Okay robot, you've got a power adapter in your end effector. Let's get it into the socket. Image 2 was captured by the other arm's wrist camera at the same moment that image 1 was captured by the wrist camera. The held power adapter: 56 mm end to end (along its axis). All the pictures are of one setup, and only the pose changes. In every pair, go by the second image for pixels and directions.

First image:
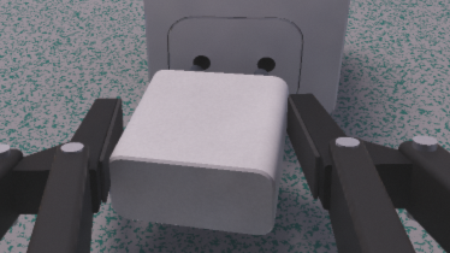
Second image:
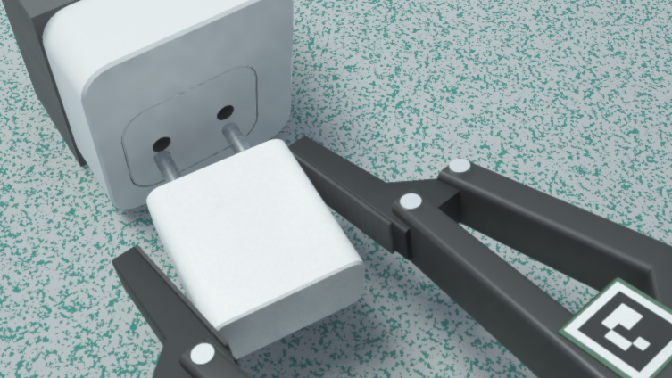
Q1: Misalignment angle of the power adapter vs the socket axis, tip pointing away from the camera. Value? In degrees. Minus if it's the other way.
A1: 7
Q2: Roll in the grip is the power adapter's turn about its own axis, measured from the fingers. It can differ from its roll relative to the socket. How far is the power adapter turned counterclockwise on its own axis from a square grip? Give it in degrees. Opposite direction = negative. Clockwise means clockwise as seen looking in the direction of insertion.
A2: 1
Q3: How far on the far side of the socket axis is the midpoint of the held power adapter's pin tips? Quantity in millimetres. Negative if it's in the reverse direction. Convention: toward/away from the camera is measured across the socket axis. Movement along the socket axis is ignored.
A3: 1

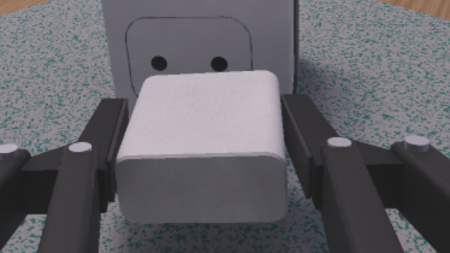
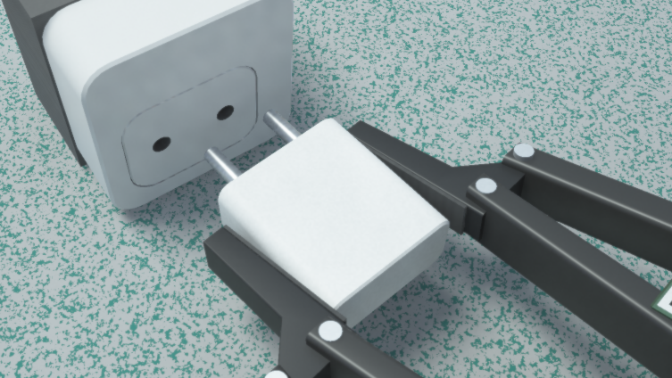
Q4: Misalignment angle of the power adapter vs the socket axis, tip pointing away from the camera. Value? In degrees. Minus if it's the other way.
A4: 0
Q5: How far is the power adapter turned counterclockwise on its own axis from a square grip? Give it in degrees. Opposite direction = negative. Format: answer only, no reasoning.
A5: 4
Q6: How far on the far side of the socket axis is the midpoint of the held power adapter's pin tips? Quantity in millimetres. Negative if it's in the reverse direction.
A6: 3

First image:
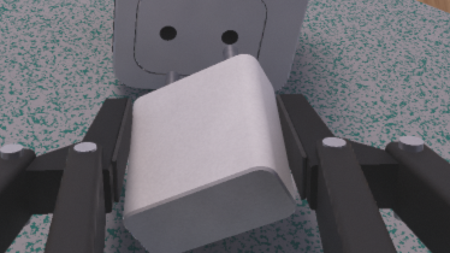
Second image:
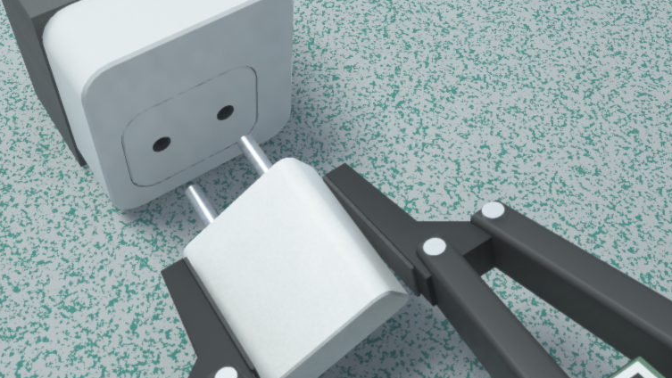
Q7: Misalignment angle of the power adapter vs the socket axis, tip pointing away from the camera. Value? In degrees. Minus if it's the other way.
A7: -1
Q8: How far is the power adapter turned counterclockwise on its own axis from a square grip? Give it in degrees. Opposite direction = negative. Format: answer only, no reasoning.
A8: 27
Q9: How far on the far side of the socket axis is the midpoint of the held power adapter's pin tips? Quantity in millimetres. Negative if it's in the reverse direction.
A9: 2
